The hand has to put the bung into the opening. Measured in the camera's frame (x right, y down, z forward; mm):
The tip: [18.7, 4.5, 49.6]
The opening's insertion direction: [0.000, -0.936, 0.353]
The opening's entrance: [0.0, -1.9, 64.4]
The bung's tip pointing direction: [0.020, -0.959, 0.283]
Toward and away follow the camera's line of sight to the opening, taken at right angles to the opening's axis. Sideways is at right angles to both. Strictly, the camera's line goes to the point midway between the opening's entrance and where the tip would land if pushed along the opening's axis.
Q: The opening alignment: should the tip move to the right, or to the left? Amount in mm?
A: 20.4 mm left

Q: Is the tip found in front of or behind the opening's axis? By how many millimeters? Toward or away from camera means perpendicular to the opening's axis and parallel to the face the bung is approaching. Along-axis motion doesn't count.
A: 8.2 mm in front

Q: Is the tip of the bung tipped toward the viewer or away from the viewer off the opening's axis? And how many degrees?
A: 4° toward

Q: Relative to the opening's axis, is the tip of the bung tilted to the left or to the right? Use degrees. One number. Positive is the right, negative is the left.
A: 2
